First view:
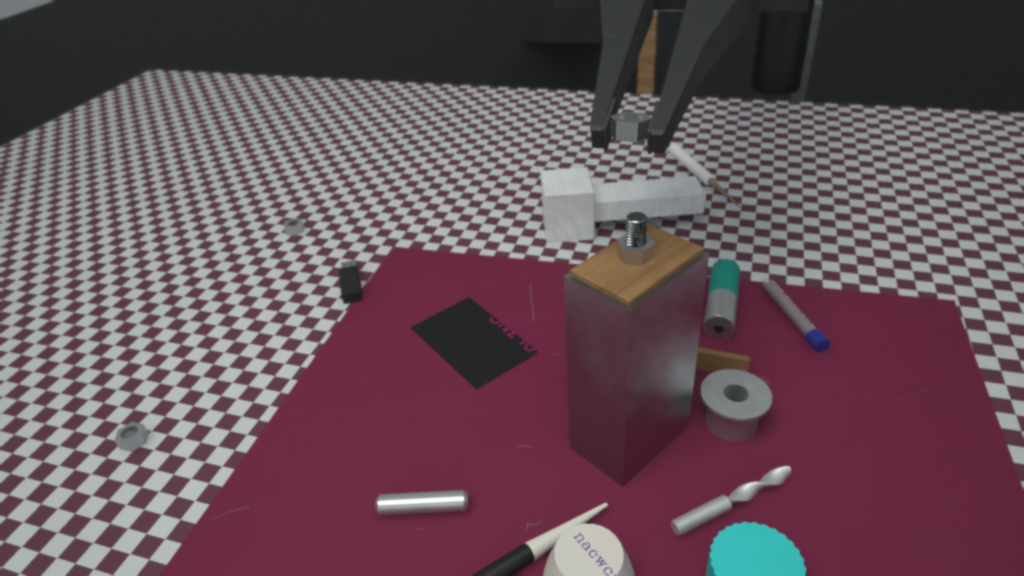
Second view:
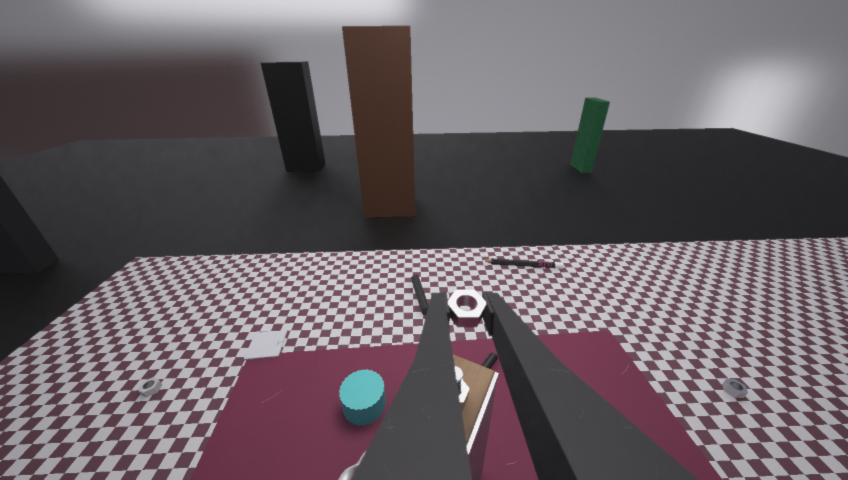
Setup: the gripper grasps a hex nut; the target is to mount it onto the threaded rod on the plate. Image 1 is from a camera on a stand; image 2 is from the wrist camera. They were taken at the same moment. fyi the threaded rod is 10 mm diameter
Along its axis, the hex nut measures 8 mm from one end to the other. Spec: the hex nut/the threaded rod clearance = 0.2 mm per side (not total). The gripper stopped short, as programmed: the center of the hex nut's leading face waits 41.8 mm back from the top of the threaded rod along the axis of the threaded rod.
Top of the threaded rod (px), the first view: [636, 216]
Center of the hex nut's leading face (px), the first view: [630, 136]
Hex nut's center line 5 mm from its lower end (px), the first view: [630, 125]
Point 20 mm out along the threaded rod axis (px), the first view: [638, 179]
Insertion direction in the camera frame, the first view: [0.07, 0.80, 0.60]
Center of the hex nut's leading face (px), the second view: [465, 314]
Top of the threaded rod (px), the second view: [454, 373]
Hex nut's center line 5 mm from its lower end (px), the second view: [466, 307]
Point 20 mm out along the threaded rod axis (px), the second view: [455, 348]
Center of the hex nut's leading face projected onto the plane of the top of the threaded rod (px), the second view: [461, 370]
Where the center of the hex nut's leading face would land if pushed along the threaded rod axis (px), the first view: [627, 217]
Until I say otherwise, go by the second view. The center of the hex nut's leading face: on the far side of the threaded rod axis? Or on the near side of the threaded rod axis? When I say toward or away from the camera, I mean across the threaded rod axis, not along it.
Far side
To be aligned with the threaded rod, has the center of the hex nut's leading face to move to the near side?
Yes
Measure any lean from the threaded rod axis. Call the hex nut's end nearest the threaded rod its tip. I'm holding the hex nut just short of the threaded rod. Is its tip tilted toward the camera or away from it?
Away from the camera.
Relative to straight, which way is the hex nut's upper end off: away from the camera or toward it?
Its upper end is off toward the camera.
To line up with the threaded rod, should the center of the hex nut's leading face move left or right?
Left
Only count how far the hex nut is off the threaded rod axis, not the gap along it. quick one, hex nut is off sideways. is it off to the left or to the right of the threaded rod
to the right
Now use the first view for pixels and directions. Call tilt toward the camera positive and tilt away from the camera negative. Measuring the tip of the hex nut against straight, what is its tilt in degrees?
+8°
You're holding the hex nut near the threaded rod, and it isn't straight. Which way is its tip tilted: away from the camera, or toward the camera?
toward
